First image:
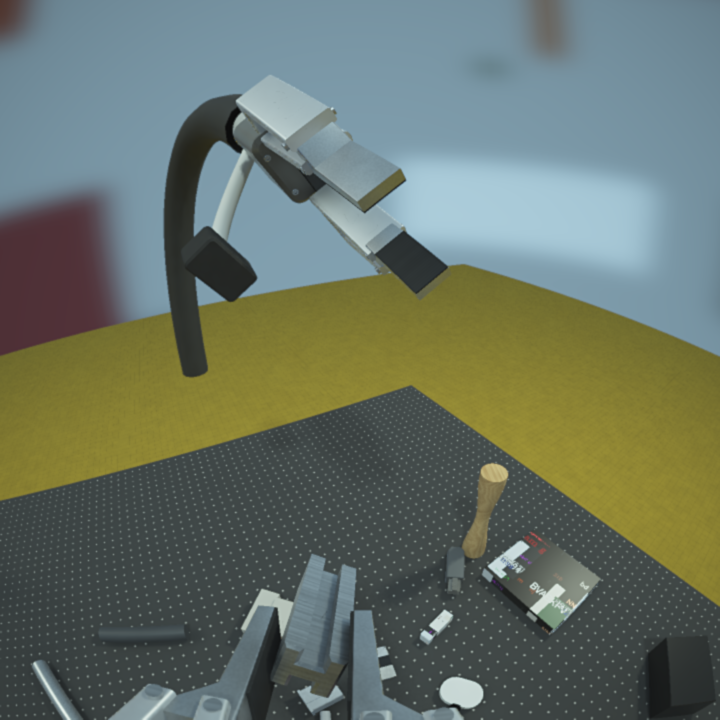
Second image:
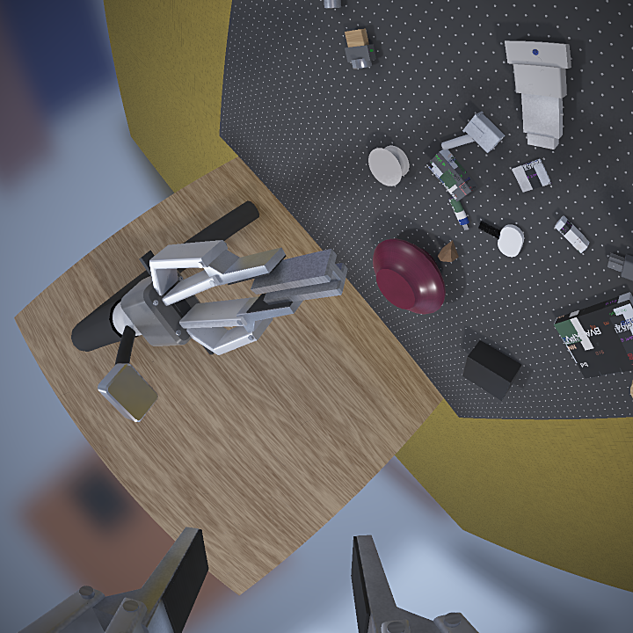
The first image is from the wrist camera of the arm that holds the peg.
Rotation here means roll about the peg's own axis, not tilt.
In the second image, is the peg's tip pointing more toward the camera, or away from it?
Toward
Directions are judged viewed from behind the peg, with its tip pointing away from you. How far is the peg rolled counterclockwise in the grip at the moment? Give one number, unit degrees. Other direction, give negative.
-20
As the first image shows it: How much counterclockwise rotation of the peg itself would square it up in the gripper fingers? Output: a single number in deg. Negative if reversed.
20
